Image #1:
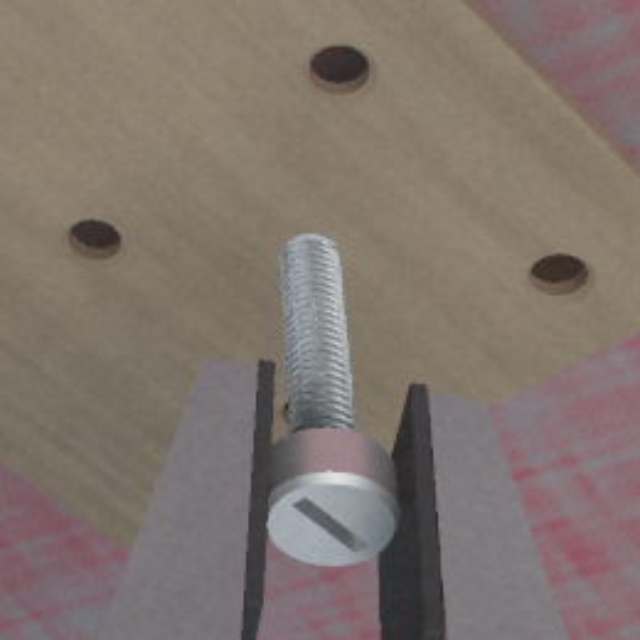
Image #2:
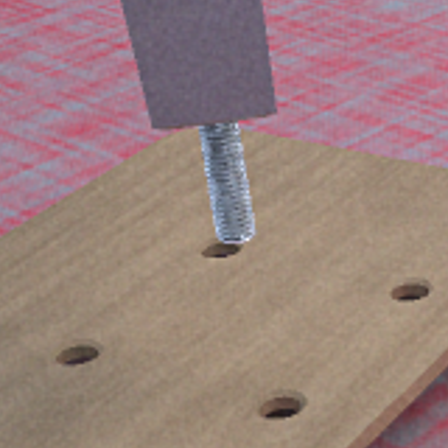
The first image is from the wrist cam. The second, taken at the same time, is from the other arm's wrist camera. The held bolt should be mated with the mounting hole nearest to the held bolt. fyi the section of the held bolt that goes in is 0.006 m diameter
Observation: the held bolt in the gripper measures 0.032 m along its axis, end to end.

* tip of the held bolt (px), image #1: [309, 254]
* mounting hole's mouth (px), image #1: [339, 74]
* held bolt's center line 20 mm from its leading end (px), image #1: [321, 409]
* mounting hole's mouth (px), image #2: [279, 404]
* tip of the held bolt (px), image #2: [236, 235]
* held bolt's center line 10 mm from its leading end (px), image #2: [226, 175]
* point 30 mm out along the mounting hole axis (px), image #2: [250, 238]
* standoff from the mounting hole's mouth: 29.2 mm
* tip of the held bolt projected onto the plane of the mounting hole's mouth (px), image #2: [266, 395]
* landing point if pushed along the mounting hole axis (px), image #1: [308, 84]
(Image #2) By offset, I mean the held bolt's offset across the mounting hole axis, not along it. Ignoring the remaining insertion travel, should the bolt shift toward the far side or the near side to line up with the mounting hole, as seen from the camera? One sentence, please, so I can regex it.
It should shift toward the near side.
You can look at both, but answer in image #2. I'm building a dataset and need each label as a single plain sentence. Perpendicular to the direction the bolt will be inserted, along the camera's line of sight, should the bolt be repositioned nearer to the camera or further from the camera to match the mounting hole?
It should be repositioned nearer to the camera.
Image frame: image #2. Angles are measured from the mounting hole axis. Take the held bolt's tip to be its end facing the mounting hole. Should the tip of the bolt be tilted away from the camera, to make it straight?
No
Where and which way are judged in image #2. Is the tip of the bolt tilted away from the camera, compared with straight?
Yes
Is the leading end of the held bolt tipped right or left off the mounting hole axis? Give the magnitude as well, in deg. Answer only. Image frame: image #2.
1.0° left
